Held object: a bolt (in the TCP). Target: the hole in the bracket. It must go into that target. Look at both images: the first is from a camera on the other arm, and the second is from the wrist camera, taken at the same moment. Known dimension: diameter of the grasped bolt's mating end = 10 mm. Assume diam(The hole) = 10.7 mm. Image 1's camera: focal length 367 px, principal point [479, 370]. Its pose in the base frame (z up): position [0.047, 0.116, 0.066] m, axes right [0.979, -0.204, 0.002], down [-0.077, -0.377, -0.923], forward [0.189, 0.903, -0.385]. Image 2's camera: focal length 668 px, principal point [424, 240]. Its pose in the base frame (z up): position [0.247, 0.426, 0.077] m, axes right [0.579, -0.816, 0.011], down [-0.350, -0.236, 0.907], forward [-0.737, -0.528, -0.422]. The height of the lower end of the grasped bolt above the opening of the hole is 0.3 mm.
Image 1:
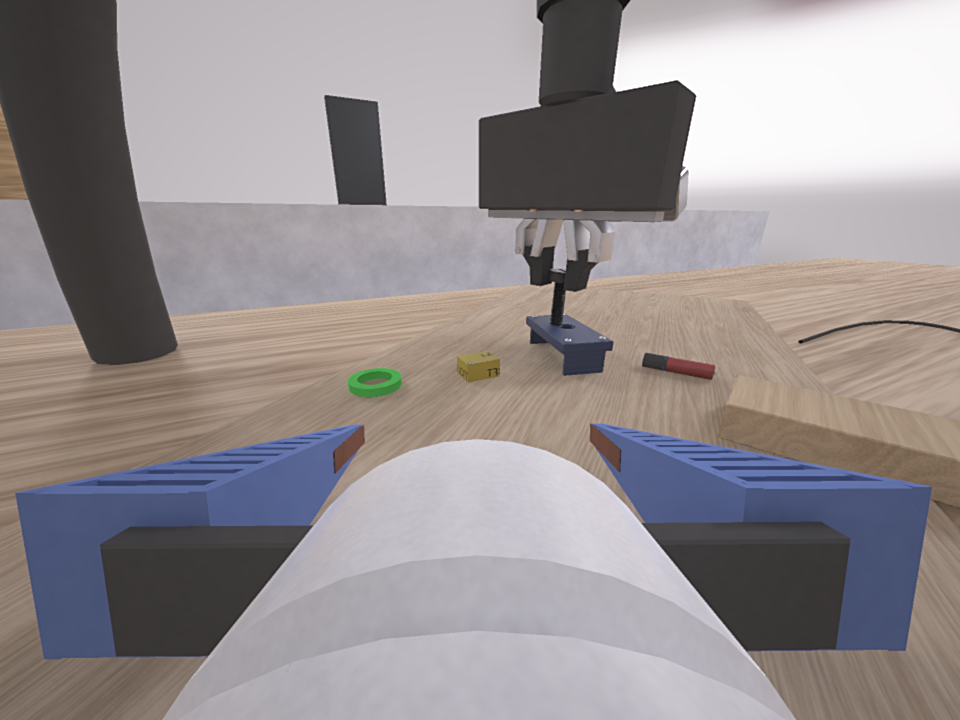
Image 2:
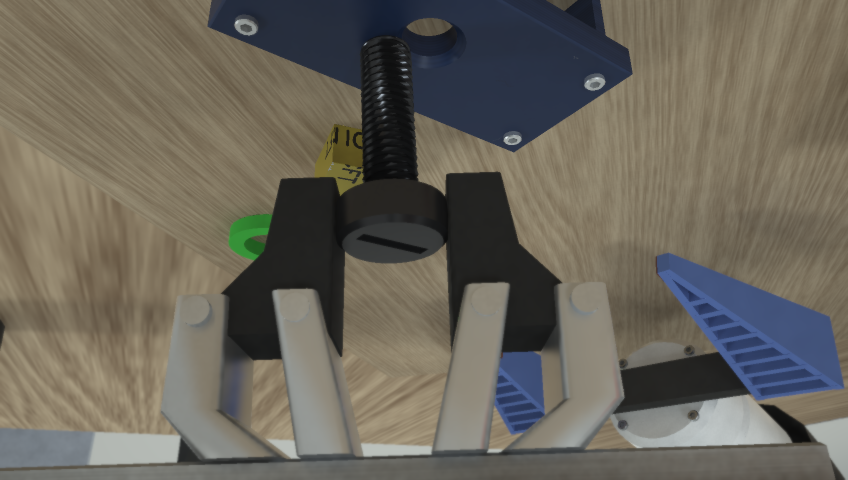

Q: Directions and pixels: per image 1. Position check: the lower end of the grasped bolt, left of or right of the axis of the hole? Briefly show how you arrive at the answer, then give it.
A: Tip at [555, 324], hole at [566, 326]
Gap along the axis ≈ 0.3 mm
Pushed straight in, it lands at [555, 324]
Its miss has a component of 10.8 px left
Scale that way ≈ 1.34 px/mm
Offset = 10.8 / 1.34 = 8.1 mm
=> left
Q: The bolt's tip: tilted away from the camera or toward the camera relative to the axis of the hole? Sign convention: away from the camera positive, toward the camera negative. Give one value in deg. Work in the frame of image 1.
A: 2
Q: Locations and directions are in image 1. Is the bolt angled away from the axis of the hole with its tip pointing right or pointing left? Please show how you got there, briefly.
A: Tip at [555, 324]
30 mm back along its center line: [560, 285]
If it were straight, that would be at [559, 284]
The difference has a component of 1.3 px right
At about 1.38 px/mm, that's 1.3 / 1.38 = 0.9 mm
Its rear end leans asin(0.9 / 30) = 2° that way, so its tip points left
=> left
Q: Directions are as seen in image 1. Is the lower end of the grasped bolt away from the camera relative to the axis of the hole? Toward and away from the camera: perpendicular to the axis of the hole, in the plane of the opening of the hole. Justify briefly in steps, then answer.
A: Image 1: tip at [555, 324], hole at [566, 326]
Image 2: tip at [385, 51], hole at [429, 44]
Let g be the gap along the axis, d the offset away from image 1's camera, and s the offset to the right in image 1
s ≈ -8.1 mm
In image 1 it looks 1.1 mm out along the axis: 0.96 g + 0.27 d = 1.1
In image 2 it looks 1.0 mm out along the axis: 0.75 g - 0.58 d - 0.32 s = 1.0
Solving: g = 0.3 mm, d = 3.1 mm
=> yes
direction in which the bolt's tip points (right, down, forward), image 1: [-0.02, 0.91, 0.42]
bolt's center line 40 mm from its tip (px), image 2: [392, 240]
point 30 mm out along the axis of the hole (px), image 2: [432, 181]
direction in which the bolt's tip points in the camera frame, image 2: [-0.05, -0.91, 0.41]
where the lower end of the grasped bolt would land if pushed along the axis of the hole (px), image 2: [385, 49]
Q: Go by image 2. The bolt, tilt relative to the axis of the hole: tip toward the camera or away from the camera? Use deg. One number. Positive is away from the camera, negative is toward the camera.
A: -1
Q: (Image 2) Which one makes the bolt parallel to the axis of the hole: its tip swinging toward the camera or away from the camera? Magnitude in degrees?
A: away, 1°
